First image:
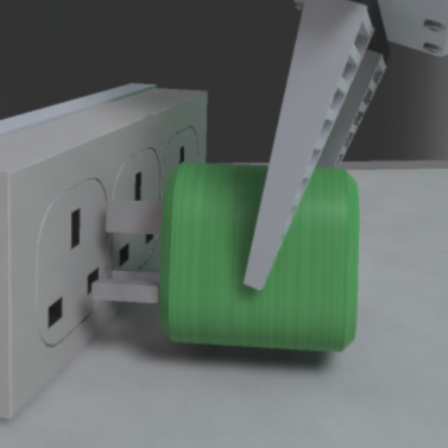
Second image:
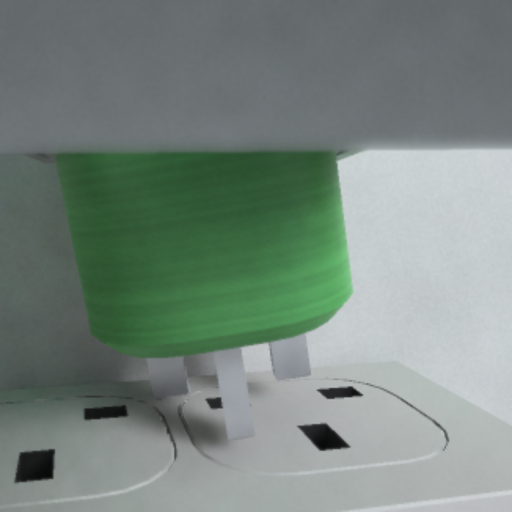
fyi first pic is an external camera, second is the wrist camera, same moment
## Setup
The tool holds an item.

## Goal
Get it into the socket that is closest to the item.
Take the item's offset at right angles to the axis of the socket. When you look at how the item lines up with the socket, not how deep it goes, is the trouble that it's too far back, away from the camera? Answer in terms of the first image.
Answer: Yes

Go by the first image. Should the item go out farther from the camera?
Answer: No

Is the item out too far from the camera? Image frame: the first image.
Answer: Yes

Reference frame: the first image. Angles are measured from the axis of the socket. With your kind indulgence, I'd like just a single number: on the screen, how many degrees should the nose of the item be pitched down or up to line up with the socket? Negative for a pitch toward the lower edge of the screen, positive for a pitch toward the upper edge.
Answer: +3°

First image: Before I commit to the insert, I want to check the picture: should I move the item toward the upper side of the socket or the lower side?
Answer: Move it toward the lower side in the picture.

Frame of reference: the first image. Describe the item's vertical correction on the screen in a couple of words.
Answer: Move it down

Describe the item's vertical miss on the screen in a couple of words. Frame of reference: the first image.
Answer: Too far up

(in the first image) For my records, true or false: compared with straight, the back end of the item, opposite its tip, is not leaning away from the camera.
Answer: False

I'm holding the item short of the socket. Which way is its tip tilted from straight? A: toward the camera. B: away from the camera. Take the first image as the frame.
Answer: A

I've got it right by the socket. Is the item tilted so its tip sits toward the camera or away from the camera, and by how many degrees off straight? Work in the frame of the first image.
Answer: Tip toward the camera, 9°
